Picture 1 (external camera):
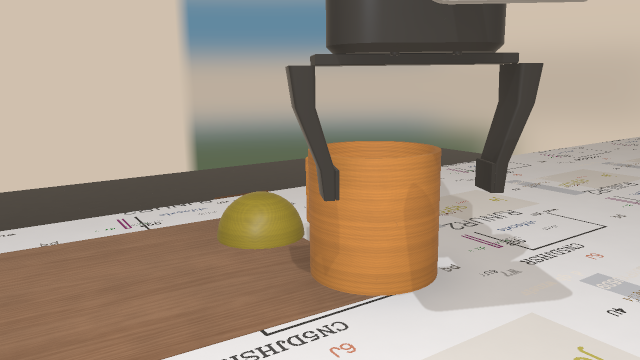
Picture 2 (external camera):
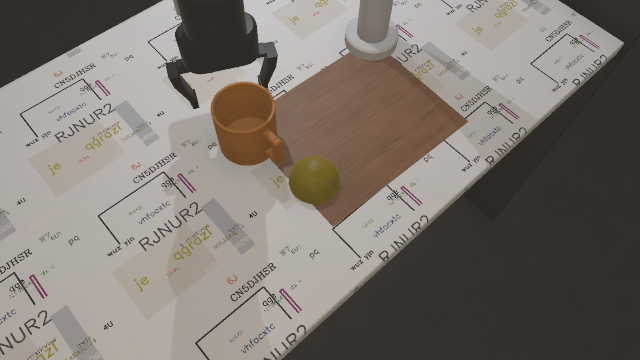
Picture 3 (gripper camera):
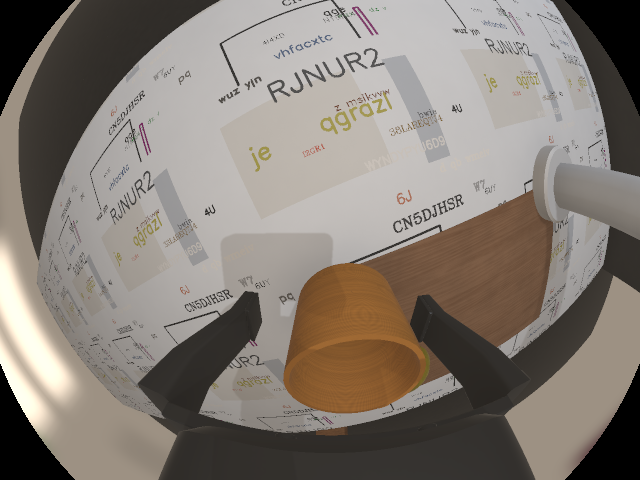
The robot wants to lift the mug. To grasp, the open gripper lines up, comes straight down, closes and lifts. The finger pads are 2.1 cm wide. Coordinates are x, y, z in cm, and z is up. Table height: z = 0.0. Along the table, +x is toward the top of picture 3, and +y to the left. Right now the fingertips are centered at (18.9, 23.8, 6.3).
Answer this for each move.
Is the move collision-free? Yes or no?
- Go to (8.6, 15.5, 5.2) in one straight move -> No
